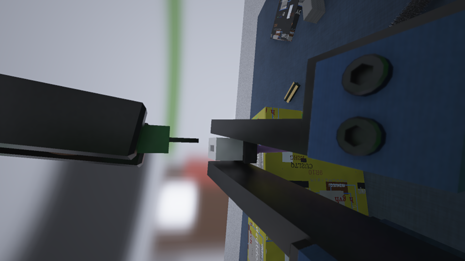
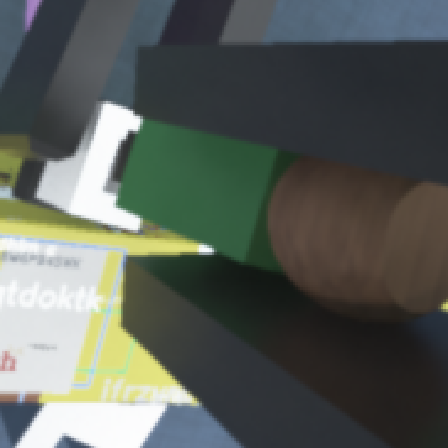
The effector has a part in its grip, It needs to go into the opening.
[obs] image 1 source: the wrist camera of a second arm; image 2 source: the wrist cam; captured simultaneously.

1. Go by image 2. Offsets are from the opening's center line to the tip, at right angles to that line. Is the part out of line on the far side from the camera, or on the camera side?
On the camera side, 4.0 mm.
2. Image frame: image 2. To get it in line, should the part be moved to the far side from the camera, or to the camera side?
To the far side from the camera, 4.0 mm.
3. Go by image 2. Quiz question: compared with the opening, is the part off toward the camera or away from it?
Toward it
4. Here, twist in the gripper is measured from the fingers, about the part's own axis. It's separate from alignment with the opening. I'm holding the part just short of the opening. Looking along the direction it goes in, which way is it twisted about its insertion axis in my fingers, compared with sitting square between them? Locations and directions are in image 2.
Clockwise
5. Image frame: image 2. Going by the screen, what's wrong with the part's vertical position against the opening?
It's high
